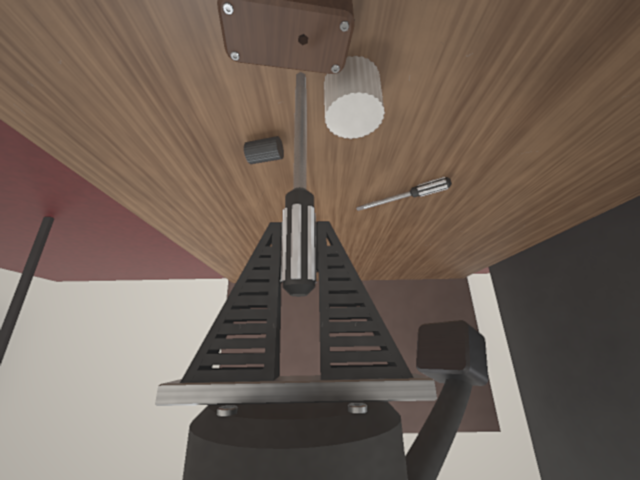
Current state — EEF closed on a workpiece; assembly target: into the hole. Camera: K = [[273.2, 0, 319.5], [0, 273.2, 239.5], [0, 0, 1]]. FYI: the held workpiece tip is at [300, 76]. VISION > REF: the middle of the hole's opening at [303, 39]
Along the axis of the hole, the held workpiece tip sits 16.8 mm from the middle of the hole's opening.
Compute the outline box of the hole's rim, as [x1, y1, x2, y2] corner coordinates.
[298, 33, 308, 45]
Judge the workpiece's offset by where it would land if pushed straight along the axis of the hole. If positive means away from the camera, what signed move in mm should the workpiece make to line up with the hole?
-7.6 mm
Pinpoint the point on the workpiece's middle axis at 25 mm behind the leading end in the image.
[300, 112]
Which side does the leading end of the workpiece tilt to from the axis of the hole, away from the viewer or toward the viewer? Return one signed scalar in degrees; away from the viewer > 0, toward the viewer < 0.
0
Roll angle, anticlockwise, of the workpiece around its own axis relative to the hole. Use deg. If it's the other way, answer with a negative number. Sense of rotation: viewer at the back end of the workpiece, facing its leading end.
9
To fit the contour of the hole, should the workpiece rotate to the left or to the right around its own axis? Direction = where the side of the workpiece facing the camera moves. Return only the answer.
right
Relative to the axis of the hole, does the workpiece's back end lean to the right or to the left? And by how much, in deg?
0°
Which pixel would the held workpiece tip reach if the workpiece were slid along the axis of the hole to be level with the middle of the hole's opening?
[301, 54]
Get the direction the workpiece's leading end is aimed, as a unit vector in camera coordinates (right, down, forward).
[-0.02, -0.93, 0.36]
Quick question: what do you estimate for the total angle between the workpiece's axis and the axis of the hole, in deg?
0°
